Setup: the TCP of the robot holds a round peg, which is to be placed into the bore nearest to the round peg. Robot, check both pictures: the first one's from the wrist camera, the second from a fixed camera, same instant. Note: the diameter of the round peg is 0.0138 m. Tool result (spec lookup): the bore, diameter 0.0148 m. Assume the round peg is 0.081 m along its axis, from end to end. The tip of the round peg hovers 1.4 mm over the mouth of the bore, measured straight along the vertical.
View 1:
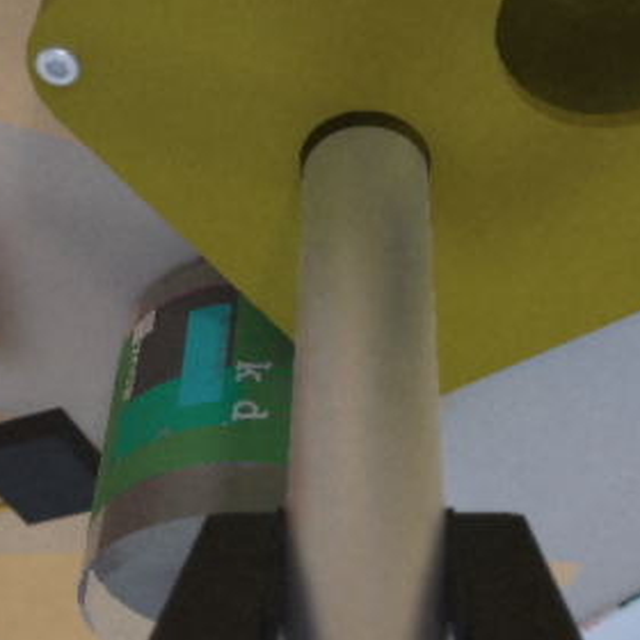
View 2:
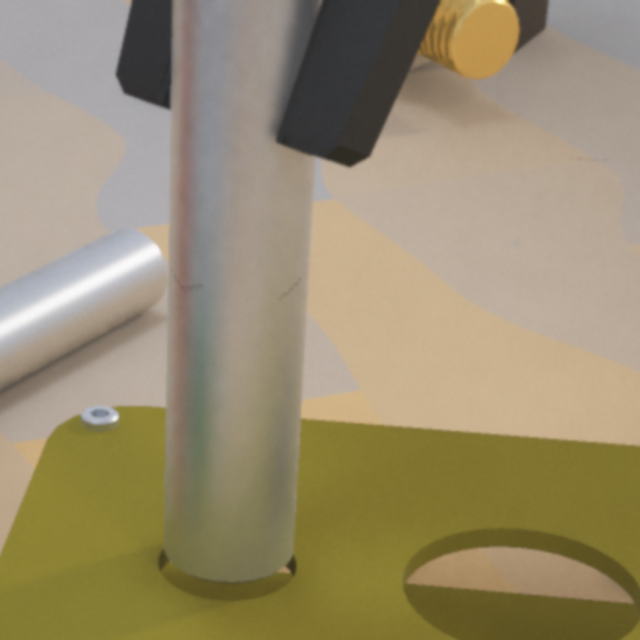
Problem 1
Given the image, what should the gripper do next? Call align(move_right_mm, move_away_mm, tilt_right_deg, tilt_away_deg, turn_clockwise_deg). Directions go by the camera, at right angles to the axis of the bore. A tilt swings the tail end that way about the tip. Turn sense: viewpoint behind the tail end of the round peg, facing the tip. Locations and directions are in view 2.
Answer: align(-0.1, 0.1, 0, 0, 0)
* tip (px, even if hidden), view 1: (365, 172)
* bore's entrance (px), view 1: (364, 163)
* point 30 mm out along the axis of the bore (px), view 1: (364, 363)
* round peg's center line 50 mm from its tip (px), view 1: (365, 555)
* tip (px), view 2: (228, 552)
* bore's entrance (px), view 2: (227, 563)
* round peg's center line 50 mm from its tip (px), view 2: (245, 94)
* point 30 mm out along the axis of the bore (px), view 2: (237, 305)
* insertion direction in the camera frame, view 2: [-0.02, 0.85, 0.53]
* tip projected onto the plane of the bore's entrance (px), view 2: (227, 563)
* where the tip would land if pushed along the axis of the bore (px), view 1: (365, 163)
